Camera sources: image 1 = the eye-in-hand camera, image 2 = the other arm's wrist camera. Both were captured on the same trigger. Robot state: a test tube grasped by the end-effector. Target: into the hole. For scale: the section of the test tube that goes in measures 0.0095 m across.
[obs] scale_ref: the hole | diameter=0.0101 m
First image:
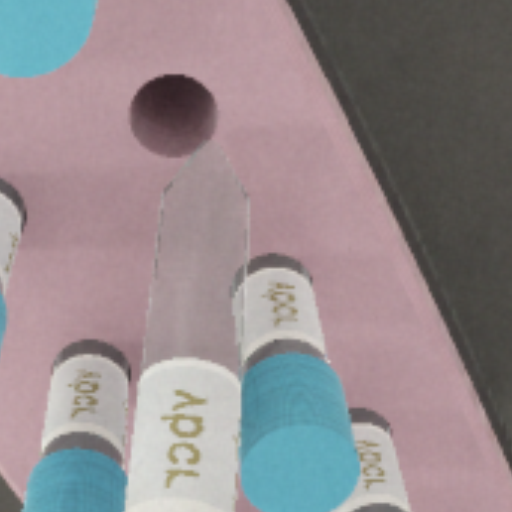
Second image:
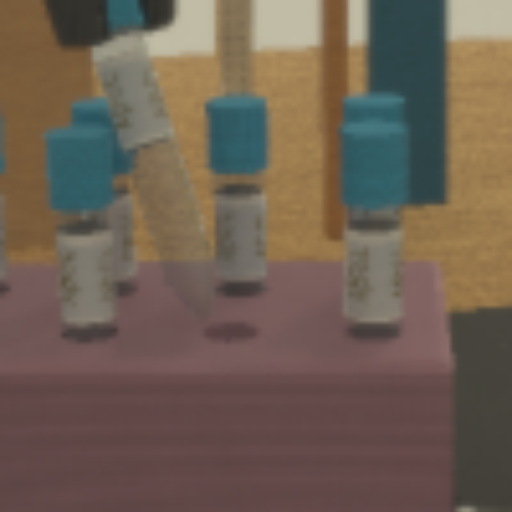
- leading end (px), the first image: [210, 147]
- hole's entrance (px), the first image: [173, 116]
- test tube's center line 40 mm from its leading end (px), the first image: [184, 461]
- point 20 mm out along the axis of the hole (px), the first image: [174, 186]
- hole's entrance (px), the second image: [230, 332]
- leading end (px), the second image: [205, 319]
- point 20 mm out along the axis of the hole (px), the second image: [227, 222]
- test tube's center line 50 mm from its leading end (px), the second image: [118, 47]
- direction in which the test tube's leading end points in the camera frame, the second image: [0.31, 0.95, 0.04]
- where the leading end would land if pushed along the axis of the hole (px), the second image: [206, 336]
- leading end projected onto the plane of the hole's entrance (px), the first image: [209, 137]
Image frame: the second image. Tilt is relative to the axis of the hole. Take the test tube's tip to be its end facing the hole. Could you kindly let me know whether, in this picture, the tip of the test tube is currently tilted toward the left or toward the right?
The tip is tilted toward the right.
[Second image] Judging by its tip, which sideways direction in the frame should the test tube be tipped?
Left
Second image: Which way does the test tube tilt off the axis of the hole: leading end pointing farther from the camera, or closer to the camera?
closer
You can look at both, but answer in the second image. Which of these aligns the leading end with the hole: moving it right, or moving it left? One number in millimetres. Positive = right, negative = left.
4
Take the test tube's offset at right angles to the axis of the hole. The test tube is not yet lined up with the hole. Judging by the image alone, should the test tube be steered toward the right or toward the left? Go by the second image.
Toward the right
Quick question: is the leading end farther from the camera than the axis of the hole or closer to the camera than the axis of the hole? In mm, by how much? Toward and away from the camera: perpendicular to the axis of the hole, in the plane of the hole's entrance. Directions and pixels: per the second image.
closer, 2 mm
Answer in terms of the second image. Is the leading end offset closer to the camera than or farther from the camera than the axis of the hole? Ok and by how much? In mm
closer, 2 mm
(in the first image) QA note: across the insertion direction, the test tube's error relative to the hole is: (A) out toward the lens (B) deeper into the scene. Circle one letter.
B
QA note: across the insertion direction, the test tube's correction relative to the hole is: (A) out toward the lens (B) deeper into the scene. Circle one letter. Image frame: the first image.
A
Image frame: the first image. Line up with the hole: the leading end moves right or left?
left
